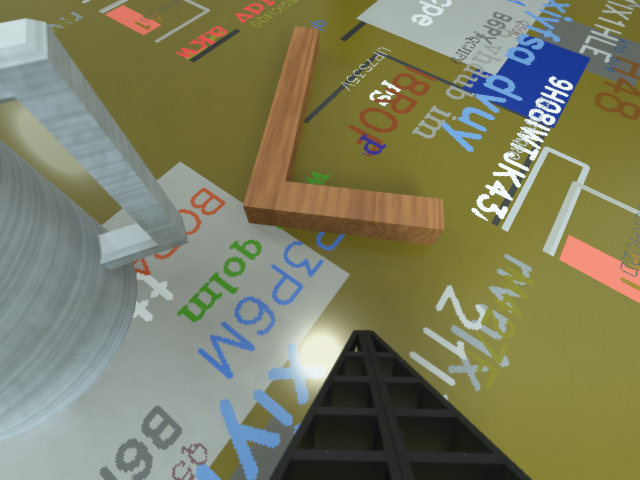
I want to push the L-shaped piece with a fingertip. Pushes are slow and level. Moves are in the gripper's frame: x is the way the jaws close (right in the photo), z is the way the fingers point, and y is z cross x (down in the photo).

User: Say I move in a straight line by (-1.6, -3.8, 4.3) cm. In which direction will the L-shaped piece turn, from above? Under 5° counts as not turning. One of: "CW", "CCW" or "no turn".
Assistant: no turn

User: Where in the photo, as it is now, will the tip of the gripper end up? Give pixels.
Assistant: (322, 206)
